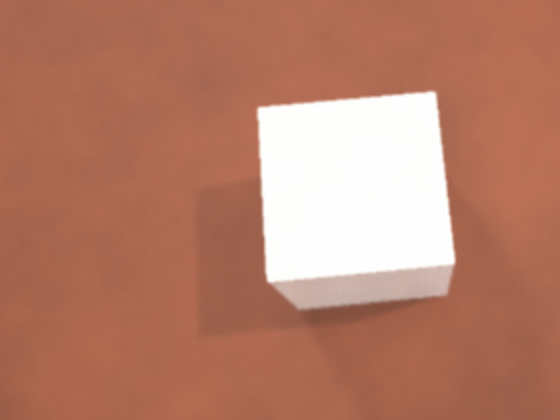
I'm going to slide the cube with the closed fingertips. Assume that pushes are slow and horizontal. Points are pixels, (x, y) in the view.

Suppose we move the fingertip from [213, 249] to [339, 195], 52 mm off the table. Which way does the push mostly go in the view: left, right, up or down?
right

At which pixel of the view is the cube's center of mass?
[361, 210]

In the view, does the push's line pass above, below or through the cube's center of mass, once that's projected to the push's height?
Through it

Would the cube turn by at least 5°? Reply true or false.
false
